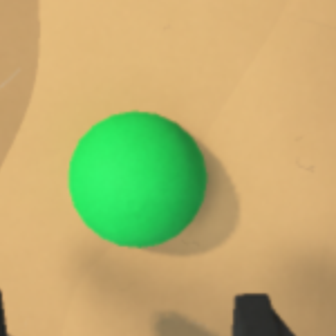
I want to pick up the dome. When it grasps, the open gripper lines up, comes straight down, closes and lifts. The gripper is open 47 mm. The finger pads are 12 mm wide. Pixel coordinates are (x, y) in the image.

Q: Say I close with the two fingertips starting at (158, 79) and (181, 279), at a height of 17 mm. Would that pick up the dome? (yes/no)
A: no
